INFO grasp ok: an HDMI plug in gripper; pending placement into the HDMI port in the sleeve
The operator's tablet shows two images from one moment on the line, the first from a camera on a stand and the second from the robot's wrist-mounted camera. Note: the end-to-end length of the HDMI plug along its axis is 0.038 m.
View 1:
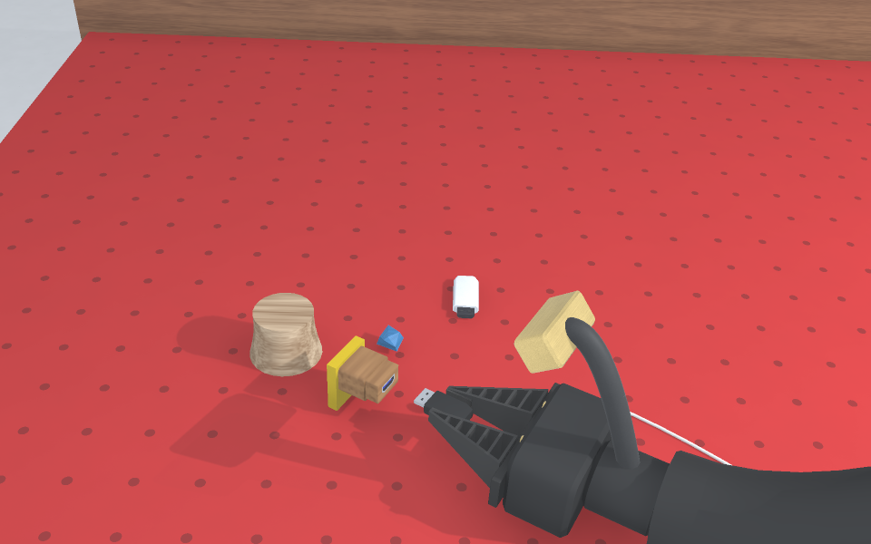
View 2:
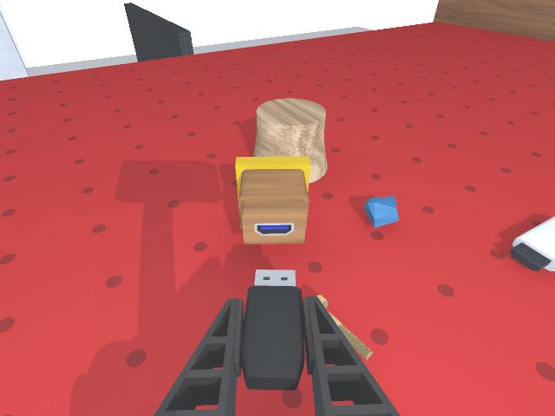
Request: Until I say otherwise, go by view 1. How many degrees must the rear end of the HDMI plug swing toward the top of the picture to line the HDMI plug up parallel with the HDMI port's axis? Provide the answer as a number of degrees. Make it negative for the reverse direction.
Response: +1

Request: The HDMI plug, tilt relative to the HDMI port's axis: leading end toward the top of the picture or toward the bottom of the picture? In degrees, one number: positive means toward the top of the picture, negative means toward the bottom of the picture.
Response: +1

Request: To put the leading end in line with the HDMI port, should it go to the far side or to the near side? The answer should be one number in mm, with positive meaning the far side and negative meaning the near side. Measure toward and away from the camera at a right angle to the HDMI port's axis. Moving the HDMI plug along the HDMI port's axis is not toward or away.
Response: +1

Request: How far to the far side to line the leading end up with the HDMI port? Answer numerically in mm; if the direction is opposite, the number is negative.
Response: +1

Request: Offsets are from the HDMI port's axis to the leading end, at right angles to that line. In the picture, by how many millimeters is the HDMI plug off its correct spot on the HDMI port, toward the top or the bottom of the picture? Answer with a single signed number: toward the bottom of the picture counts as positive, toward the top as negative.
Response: -1 mm

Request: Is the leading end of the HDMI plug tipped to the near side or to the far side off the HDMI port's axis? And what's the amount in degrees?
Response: 3° to the far side

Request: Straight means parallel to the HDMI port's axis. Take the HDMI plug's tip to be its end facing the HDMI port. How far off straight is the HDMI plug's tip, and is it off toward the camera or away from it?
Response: 3°, away from the camera

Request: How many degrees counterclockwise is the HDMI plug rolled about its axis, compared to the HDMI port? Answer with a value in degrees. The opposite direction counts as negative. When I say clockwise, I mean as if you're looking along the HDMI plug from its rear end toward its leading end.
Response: +1

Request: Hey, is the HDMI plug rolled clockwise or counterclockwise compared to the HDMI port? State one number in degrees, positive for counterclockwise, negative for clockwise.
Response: +1
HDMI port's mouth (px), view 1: x=388, y=384
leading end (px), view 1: x=419, y=396
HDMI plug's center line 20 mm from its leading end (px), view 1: x=444, y=408
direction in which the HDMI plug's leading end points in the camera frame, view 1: [-0.84, -0.33, 0.43]
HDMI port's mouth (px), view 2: x=274, y=229
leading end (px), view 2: x=275, y=273
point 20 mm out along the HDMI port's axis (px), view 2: x=275, y=265
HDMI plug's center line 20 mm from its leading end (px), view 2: x=273, y=322
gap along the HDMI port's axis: 25 mm
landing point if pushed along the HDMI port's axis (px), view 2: x=274, y=227
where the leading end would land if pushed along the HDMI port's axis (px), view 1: x=388, y=382
